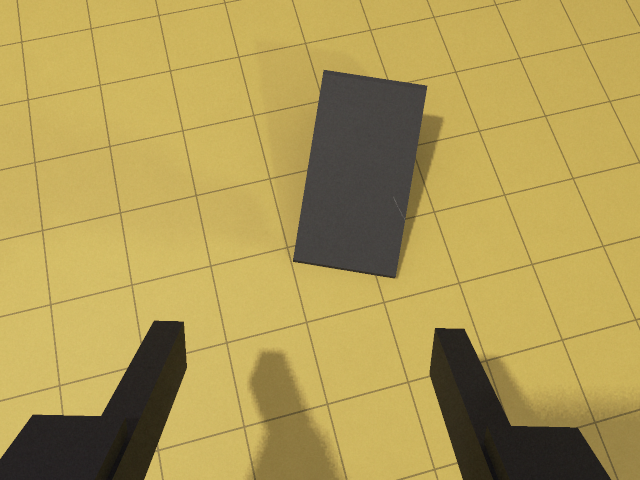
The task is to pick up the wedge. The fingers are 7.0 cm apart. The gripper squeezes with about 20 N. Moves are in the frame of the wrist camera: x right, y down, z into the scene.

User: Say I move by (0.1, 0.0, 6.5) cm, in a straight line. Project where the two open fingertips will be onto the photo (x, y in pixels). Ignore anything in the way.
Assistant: (228, 313) and (402, 317)

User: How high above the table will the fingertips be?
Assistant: -0.3 cm

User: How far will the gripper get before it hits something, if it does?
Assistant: About 5.7 cm
